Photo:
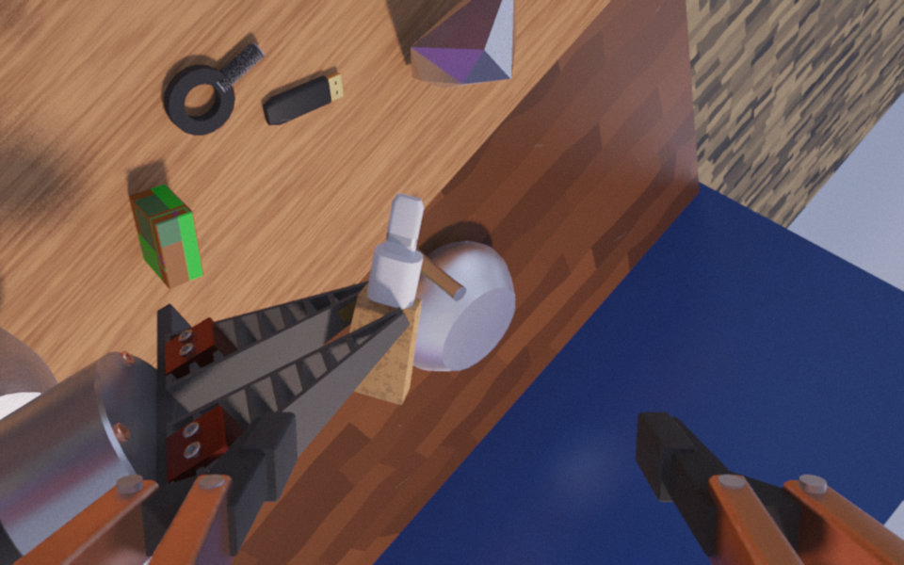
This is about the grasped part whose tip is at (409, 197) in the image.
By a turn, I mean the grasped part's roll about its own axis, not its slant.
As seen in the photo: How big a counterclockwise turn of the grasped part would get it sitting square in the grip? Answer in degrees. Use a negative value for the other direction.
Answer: +31
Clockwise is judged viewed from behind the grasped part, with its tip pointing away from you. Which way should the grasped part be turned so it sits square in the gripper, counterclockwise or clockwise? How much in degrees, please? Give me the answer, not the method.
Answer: Clockwise, 31°
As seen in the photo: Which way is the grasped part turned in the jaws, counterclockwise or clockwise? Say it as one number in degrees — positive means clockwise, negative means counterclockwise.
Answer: +31
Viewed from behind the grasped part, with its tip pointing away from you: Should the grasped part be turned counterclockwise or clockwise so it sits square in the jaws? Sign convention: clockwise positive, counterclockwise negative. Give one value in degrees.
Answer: +31
